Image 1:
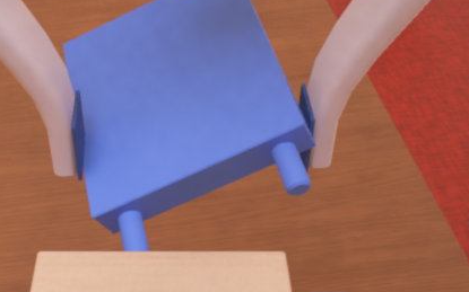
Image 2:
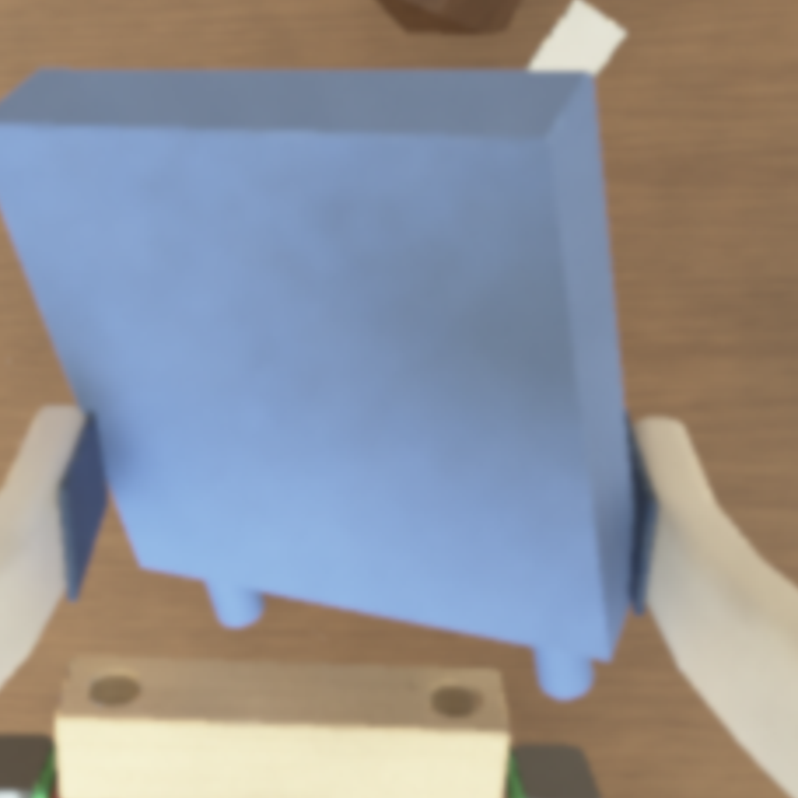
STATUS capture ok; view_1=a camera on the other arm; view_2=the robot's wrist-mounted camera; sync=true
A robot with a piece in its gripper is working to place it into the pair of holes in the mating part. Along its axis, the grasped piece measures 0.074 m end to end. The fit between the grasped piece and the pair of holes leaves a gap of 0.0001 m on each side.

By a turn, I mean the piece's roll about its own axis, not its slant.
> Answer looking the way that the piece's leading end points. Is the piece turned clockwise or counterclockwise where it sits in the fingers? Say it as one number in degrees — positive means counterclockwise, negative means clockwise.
-23
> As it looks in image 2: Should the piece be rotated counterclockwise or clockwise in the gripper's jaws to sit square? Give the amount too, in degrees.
Counterclockwise, 23°
